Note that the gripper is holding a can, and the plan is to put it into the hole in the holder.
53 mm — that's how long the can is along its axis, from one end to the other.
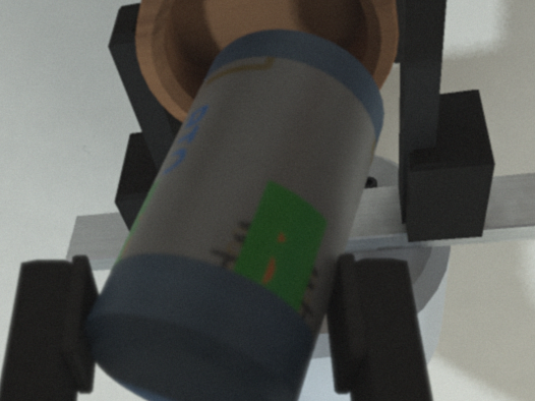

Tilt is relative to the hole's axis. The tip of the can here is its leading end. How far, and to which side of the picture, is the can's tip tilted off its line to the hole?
15.5° to the right
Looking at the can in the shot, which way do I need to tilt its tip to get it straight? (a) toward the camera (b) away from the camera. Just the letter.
b
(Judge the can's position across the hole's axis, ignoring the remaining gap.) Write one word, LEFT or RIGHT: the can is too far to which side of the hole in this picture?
RIGHT
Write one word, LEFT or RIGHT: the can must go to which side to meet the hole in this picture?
LEFT
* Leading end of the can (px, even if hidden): (296, 98)
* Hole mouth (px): (263, 56)
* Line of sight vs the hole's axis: 39.1°
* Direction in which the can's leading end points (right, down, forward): [0.34, -0.84, 0.42]
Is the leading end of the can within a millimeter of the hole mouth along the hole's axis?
No
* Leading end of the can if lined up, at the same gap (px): (261, 101)
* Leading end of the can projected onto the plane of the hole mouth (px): (296, 53)
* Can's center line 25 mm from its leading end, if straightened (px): (294, 222)
